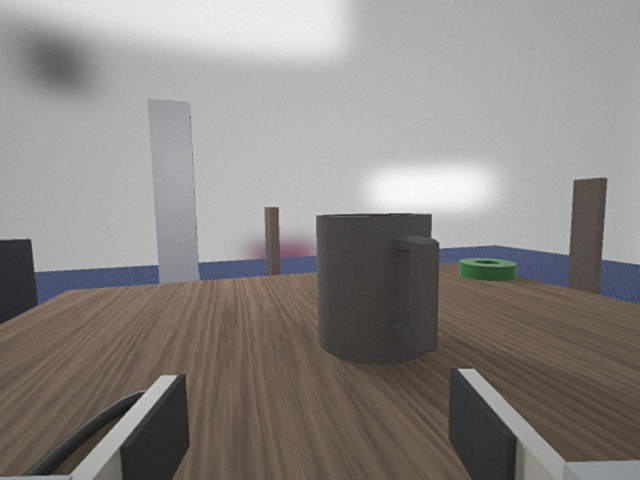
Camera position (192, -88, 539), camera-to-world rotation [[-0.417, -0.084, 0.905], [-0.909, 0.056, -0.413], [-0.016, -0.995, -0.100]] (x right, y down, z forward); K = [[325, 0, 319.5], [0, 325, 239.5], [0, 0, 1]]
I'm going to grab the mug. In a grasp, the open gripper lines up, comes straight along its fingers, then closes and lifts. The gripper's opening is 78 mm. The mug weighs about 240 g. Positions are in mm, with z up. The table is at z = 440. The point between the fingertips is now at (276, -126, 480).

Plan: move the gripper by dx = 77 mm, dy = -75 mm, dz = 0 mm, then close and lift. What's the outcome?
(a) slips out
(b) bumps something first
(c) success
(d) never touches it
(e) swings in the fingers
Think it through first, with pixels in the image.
Open fingertips: (314, 304) and (442, 302)
Their height above the table: 40 mm
Way in: clear.
The fingers overlap it by 24 mm from their tips.
Width at the pads: 12 mm
Once gripped, the pads press on it head-on.
Weight: about 240 g
Center of mass: (376, 288)
The pads can hold that.
Answer: c

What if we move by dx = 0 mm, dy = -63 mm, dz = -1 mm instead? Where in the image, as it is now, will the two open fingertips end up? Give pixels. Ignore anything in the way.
(368, 367) and (571, 363)

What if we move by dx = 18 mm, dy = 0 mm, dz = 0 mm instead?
(185, 380) and (408, 375)

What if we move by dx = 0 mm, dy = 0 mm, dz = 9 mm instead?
(186, 381) and (449, 375)

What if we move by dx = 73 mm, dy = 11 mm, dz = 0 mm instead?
(156, 332) and (317, 329)
